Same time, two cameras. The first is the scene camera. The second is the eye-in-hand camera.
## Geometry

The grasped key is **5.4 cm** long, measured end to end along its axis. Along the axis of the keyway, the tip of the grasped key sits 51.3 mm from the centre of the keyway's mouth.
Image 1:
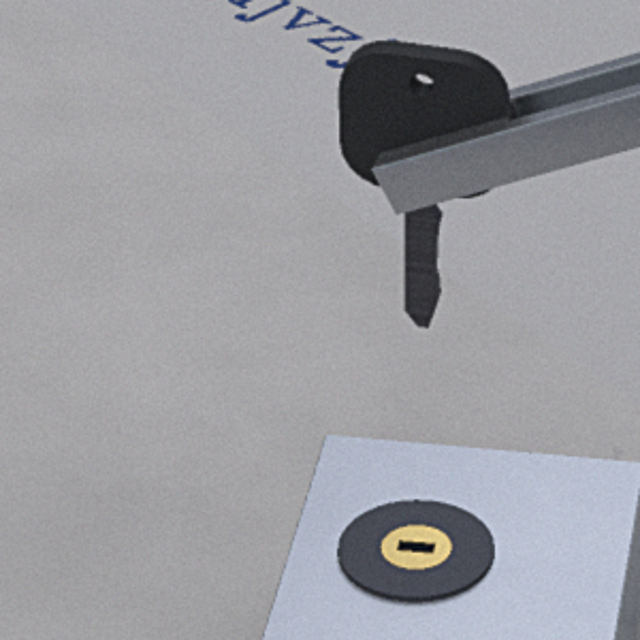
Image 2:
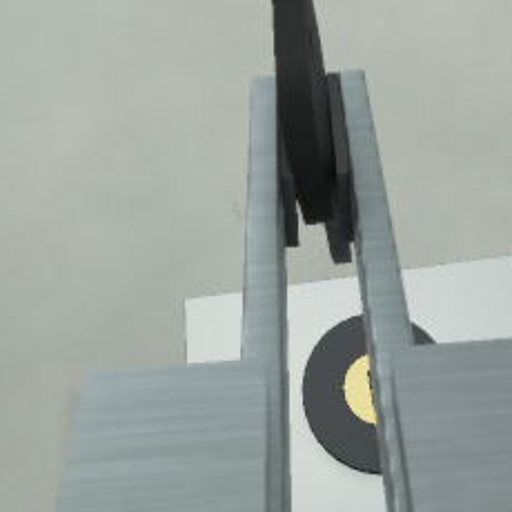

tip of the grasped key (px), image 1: [424, 322]
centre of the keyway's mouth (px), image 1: [416, 547]
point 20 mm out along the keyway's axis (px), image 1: [416, 453]
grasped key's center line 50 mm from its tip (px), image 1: [424, 74]
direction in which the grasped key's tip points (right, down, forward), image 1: [-0.05, 0.80, 0.60]
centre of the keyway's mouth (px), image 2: [378, 387]
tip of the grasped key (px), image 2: [342, 257]
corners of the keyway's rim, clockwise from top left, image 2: [366, 370], [383, 368], [389, 405], [373, 408]
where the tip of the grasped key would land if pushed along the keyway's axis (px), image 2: [344, 406]
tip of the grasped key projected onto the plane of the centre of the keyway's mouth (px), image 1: [424, 571]
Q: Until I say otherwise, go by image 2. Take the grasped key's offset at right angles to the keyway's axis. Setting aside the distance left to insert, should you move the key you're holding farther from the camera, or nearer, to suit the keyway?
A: Farther
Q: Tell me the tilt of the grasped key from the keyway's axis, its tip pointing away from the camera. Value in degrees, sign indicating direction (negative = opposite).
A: 2
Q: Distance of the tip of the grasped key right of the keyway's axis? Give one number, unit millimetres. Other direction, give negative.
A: -6
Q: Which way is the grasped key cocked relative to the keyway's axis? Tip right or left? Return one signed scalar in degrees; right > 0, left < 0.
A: 6
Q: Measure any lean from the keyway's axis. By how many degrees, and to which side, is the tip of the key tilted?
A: 6° to the right
